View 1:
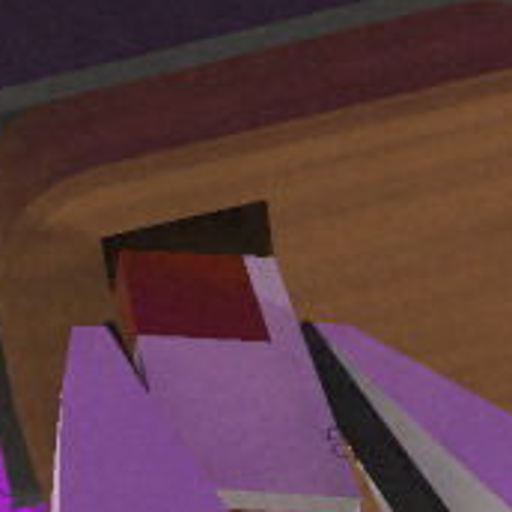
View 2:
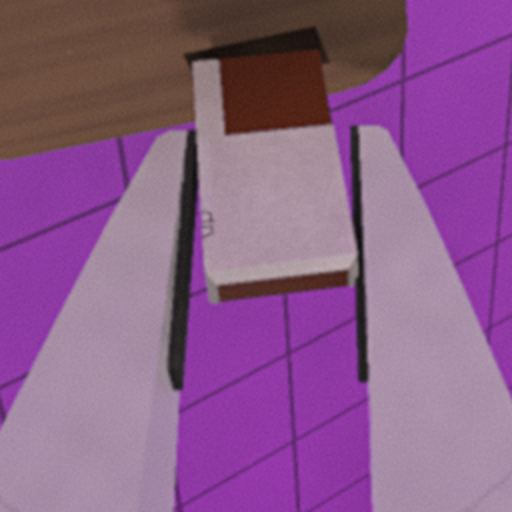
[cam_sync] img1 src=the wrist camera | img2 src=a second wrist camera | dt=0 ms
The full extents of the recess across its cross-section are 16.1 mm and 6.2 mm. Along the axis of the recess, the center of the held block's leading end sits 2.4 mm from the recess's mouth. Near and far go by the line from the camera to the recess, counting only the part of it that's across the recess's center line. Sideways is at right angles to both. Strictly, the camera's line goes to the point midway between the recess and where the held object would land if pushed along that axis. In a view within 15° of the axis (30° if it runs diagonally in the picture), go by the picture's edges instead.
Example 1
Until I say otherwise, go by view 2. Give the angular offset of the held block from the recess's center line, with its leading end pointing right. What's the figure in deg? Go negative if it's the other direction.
-6
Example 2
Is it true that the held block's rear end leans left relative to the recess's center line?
No
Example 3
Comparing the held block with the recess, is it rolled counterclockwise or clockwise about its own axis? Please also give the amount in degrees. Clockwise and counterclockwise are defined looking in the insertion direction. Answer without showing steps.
Clockwise, 14°
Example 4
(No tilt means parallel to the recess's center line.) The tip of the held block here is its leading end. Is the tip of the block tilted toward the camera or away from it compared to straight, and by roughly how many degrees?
Away from the camera, 7°
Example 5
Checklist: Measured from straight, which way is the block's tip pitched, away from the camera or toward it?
The tip is pitched 7° away from the camera.
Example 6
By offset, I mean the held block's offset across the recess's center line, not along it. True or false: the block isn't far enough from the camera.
True
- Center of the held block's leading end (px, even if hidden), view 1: (191, 267)
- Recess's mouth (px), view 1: (187, 246)
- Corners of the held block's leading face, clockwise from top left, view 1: (127, 253), (259, 259), (255, 281), (124, 275)
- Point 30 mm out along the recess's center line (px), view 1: (297, 423)
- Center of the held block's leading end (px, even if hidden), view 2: (257, 66)
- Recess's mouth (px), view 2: (257, 58)
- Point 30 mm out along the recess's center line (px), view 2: (248, 266)
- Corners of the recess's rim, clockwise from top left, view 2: (182, 53), (315, 25), (330, 63), (201, 89)
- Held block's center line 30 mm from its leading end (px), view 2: (280, 255)
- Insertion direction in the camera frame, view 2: [-0.06, -0.75, 0.66]
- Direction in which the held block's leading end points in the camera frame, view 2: [-0.18, -0.66, 0.73]
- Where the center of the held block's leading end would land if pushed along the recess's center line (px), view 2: (257, 52)
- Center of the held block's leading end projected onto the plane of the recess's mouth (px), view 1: (184, 256)
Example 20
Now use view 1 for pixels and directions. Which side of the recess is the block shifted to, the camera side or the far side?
The far side, 0.8 mm.
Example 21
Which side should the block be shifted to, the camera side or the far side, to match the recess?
The camera side, 0.8 mm.
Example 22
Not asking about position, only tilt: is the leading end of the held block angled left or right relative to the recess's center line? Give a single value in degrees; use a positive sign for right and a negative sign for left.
9
